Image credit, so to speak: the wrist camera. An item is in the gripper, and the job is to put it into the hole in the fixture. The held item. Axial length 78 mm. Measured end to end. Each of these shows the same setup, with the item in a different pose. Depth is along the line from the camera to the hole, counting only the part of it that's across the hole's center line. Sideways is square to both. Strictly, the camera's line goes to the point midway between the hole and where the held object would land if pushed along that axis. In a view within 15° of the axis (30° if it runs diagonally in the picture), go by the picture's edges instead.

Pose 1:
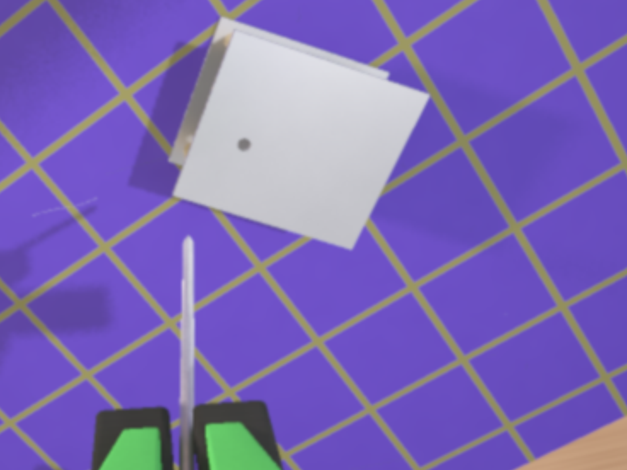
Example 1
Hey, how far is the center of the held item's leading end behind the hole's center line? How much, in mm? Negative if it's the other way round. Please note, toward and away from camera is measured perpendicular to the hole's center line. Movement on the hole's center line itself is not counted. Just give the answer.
8.1

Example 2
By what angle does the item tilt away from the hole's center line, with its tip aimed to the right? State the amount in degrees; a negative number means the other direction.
4
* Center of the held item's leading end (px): [188, 236]
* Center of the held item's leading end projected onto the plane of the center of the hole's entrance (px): [181, 193]

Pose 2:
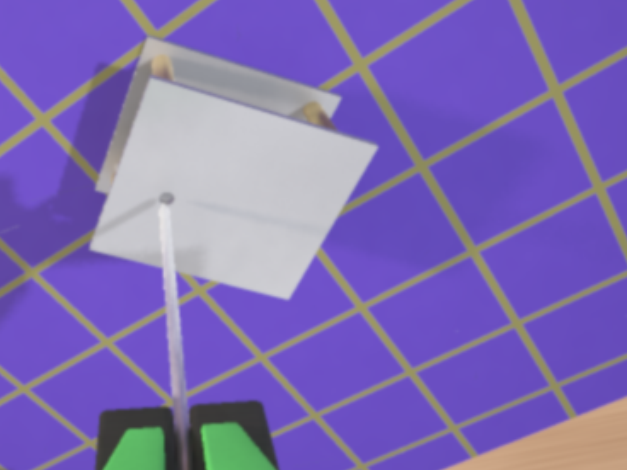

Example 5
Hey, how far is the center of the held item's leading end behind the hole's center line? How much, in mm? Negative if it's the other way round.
-0.8

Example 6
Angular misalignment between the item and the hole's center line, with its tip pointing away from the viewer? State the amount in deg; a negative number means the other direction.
0

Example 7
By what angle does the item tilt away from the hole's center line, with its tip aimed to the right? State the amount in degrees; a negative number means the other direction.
0
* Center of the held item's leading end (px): [163, 203]
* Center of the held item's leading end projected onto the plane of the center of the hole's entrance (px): [163, 196]

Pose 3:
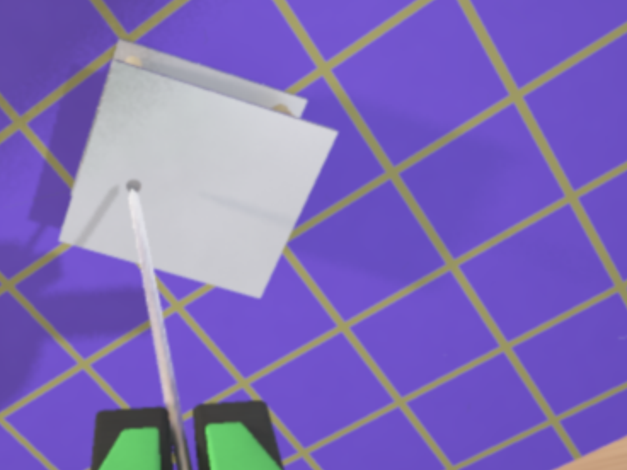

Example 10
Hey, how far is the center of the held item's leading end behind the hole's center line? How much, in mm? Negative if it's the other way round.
-2.5

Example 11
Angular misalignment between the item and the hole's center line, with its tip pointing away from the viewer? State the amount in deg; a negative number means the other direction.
-12

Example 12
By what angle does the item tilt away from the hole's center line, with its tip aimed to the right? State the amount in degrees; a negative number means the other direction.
-7
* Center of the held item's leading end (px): [132, 189]
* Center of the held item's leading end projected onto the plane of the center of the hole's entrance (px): [132, 176]

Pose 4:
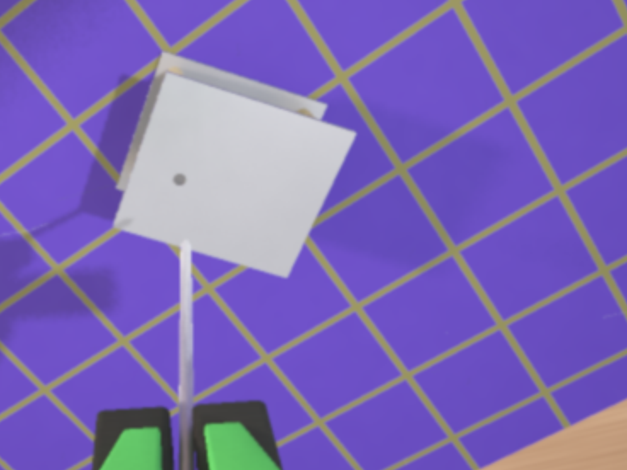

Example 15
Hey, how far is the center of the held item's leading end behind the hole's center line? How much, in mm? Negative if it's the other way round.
3.4

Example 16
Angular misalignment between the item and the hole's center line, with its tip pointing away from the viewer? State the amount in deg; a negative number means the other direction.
2

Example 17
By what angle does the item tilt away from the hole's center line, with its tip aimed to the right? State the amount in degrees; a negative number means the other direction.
4
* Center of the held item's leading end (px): [185, 239]
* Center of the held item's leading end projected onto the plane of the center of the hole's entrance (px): [178, 191]

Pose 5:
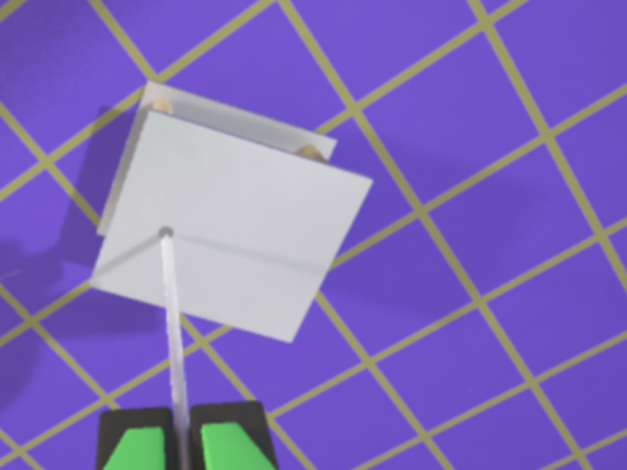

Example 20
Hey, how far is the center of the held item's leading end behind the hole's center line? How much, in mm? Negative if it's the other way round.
0.0

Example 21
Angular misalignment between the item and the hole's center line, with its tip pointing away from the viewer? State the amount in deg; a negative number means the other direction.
0

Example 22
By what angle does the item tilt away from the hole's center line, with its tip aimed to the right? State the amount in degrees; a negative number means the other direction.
0
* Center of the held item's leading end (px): [166, 234]
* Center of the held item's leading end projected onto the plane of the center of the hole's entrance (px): [166, 233]

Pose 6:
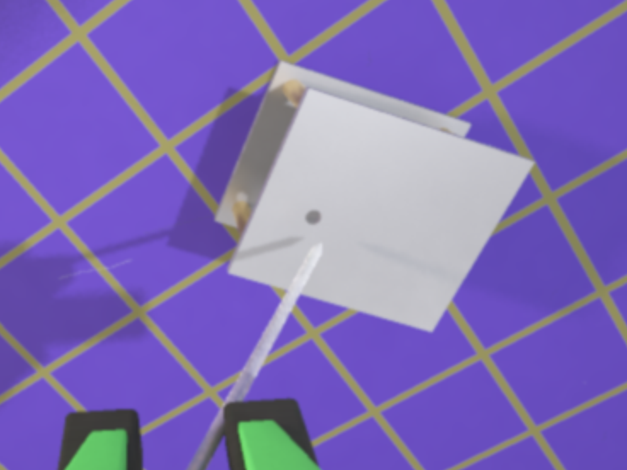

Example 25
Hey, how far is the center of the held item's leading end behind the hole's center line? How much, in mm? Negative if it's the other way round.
3.4

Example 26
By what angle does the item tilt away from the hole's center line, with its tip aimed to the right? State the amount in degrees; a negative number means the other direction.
25
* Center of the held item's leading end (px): [320, 242]
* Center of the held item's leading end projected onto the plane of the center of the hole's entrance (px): [314, 231]

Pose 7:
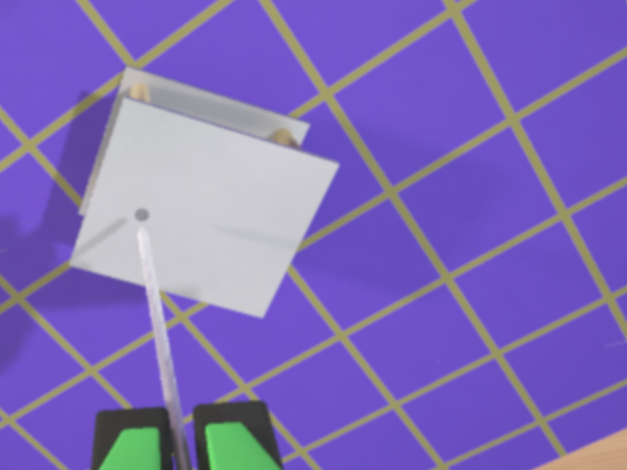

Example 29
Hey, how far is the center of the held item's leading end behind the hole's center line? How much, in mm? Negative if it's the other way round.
-1.4

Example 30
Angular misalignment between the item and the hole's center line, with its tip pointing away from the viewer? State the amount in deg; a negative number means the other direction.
0

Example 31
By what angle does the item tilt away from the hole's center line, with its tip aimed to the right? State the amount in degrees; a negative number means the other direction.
-5
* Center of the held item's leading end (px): [141, 226]
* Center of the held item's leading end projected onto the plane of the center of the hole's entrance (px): [141, 209]

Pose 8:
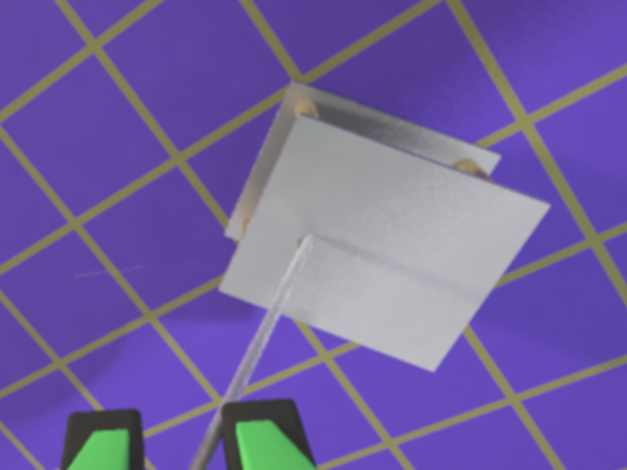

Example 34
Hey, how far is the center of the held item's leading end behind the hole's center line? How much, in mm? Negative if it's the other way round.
-2.2

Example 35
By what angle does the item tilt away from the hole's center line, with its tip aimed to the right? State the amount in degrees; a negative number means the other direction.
17
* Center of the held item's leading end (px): [312, 234]
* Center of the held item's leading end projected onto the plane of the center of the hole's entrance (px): [312, 234]
